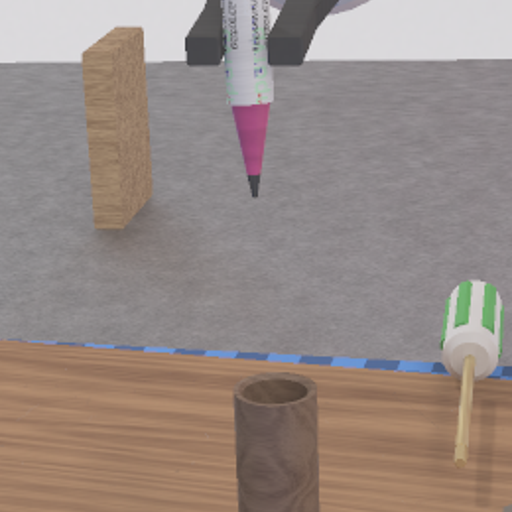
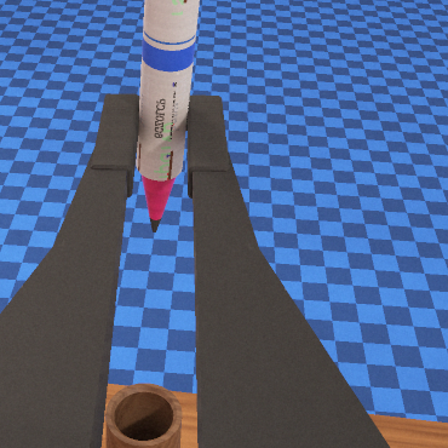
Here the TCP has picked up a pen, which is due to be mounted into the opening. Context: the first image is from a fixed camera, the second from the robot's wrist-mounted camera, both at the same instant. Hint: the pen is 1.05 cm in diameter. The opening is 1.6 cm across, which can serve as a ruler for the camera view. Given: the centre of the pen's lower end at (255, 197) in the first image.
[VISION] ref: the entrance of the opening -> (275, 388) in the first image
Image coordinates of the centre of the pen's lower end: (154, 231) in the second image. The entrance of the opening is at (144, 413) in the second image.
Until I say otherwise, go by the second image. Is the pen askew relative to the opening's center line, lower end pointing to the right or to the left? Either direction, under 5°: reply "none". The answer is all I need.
none
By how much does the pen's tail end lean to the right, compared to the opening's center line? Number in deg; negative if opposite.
2
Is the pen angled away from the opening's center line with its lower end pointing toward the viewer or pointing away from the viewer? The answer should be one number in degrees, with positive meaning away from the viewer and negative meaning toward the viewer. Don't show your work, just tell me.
8
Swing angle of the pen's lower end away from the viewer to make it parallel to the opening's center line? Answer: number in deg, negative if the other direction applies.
-8
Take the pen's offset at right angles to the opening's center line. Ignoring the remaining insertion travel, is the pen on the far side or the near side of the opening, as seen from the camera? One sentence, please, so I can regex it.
It is on the far side.
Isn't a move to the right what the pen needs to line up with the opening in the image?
No
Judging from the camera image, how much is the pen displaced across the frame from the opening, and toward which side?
1.5 mm toward the right
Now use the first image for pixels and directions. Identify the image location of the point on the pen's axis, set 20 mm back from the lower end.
(250, 109)
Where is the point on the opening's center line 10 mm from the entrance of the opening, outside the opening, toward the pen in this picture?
(273, 351)
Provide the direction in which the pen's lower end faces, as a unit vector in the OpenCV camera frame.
[0.08, 0.96, 0.27]
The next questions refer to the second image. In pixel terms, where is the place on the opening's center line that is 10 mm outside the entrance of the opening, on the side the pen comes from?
(144, 388)
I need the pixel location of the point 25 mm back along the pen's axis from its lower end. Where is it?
(160, 154)
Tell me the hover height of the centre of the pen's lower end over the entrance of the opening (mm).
53.3 mm
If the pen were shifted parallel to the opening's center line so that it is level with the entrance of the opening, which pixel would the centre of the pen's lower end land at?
(150, 378)
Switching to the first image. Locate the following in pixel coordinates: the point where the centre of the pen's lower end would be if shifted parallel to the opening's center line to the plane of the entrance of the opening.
(262, 408)
